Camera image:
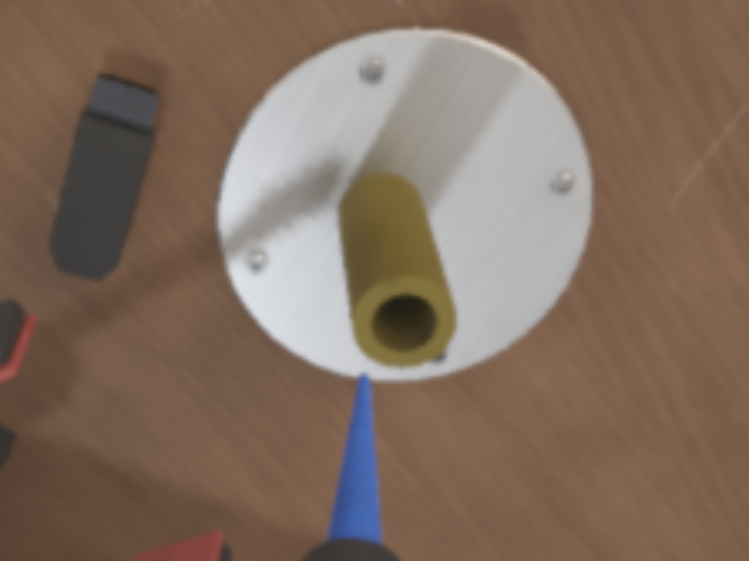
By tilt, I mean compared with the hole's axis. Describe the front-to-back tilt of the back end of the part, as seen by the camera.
Leaning away from the camera
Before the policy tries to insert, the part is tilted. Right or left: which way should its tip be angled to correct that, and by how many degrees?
Left, 7 degrees
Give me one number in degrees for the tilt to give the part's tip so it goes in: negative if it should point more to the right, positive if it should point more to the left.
+7°
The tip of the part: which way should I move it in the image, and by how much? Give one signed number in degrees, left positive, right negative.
7°
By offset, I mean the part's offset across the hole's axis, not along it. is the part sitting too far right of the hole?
no
